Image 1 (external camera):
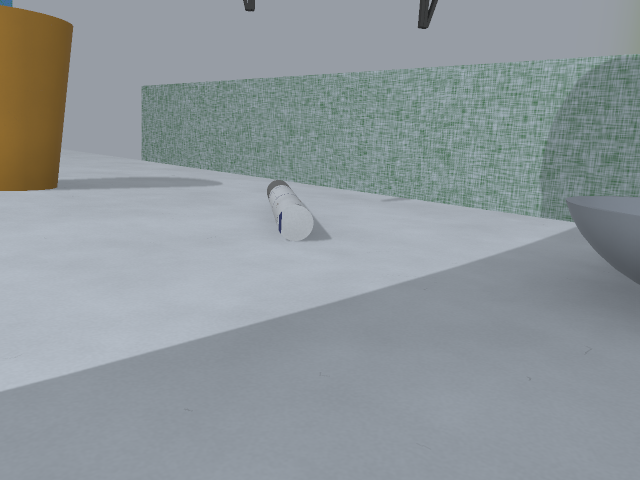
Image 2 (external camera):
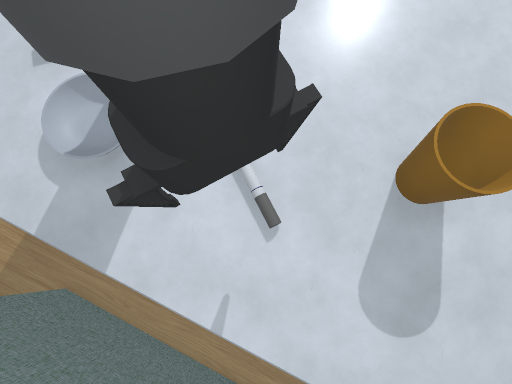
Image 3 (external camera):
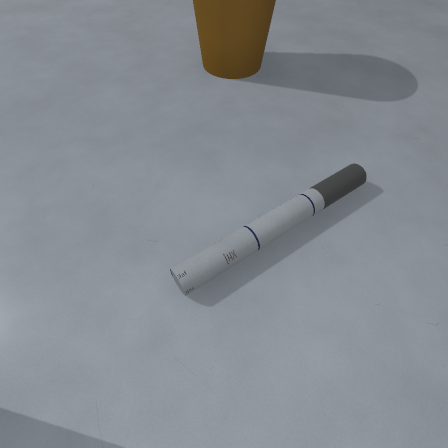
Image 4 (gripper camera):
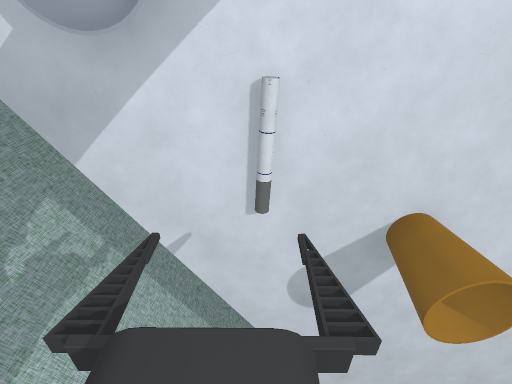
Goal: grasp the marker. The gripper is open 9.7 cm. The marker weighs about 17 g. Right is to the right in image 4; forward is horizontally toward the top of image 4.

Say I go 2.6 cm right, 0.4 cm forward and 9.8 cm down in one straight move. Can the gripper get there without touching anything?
Yes
